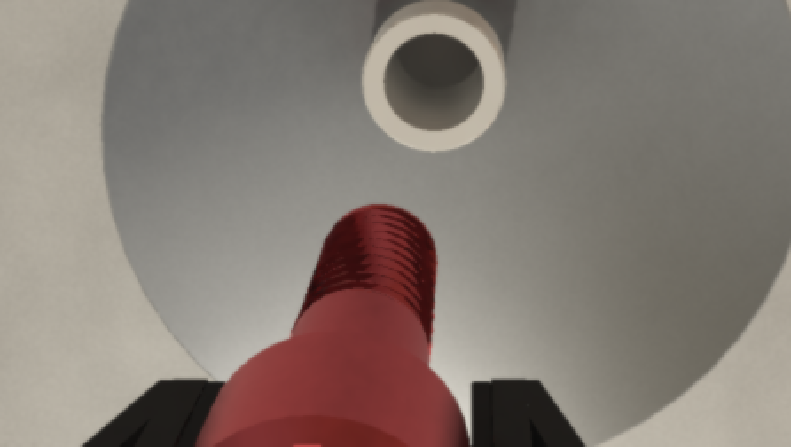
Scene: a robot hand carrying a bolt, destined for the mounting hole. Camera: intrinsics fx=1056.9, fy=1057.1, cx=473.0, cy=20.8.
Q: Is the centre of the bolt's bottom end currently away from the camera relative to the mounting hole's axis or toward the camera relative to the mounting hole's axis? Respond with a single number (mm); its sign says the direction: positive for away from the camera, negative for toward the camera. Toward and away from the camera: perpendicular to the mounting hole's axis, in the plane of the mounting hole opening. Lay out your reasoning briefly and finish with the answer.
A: Leading end at [380, 256], mounting hole at [433, 82]
Gap along the axis ≈ 35.7 mm
Pushed straight in, it lands at [403, 150]
Its miss has a component of 72.3 px away from the camera
Scale that way ≈ 7.22 px/mm
Offset = 72.3 / 7.22 = 10.0 mm
So: +10.0
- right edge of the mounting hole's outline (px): [483, 91]
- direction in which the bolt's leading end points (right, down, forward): [0.00, -0.18, 0.98]
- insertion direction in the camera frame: [0.00, -0.18, 0.98]
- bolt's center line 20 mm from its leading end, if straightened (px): [359, 353]
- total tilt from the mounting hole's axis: 0°
